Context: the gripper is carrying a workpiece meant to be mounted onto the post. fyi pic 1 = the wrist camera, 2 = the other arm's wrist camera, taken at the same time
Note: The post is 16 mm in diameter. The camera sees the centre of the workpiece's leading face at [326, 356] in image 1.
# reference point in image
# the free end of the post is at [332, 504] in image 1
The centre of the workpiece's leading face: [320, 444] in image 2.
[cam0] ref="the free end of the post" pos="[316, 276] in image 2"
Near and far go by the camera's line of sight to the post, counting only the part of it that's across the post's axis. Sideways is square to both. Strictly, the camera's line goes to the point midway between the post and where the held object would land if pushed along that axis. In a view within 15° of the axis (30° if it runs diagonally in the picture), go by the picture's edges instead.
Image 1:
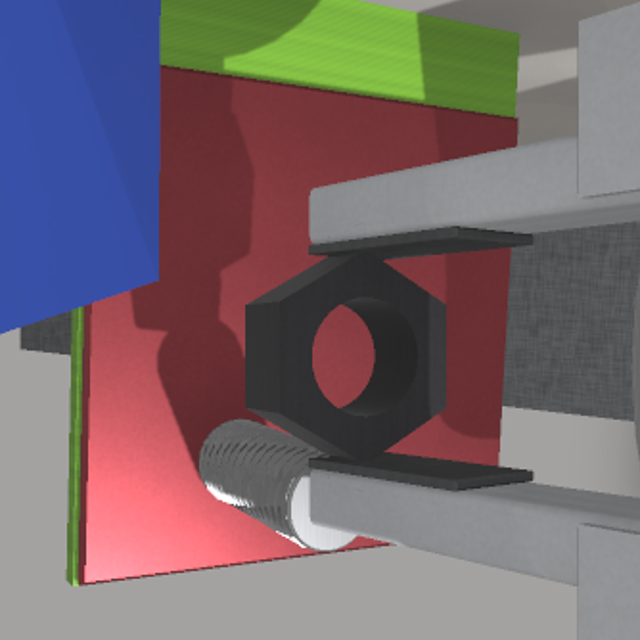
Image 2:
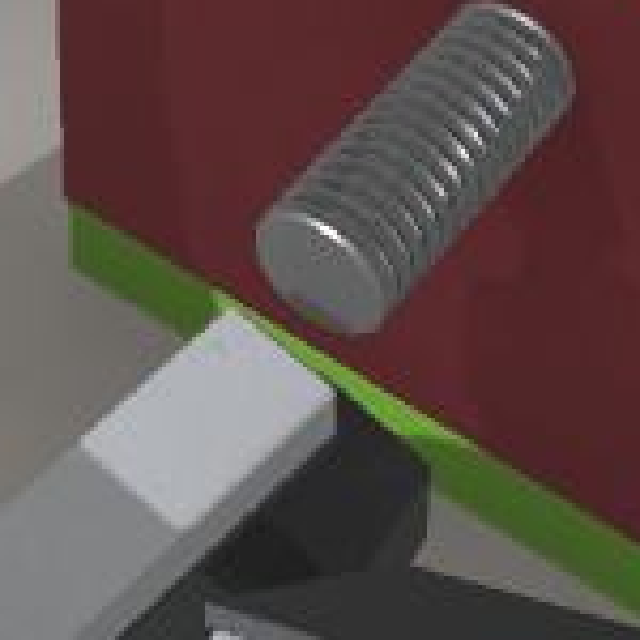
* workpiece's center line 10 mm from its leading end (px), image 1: [355, 356]
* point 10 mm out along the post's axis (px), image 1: [366, 519]
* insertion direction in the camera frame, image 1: [-0.52, -0.09, 0.85]
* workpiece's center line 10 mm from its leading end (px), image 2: [270, 520]
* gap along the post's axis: 1.9 mm
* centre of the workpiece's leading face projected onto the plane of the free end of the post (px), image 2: [331, 432]
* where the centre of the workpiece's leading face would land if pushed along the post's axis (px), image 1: [319, 354]
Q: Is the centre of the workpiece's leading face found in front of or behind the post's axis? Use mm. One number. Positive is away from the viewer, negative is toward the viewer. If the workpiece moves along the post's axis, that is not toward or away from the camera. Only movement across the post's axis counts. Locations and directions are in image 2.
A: 20.7
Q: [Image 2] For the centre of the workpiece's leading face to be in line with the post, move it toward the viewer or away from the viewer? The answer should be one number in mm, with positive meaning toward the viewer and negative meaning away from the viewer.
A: 20.7
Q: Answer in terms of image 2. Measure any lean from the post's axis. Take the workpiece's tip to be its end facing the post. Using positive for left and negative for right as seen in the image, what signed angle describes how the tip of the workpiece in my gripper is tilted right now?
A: 7°
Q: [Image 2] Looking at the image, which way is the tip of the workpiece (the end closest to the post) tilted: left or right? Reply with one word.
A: left
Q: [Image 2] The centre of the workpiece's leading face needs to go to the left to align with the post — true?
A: yes
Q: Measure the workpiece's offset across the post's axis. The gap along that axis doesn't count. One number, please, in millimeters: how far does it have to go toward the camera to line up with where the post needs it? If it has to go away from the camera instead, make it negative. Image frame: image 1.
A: -10.8 mm
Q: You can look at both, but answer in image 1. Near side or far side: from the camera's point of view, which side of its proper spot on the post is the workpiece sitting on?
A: Near side
